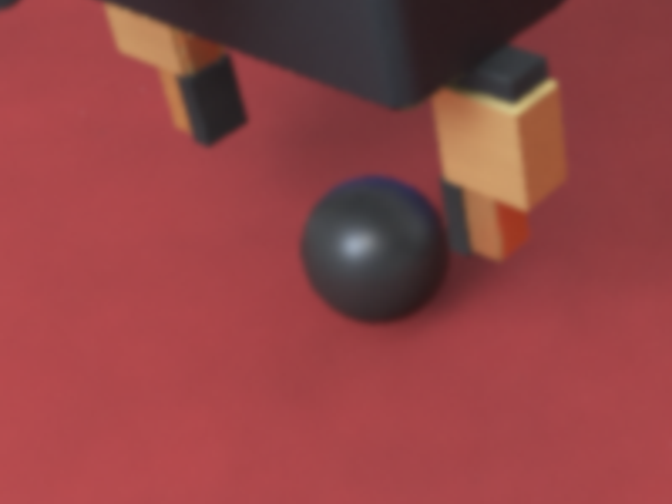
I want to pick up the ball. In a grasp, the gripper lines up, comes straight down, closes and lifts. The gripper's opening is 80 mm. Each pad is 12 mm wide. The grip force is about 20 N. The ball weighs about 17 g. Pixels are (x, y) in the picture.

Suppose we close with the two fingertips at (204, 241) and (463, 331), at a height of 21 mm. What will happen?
It slips out as the fingers close.
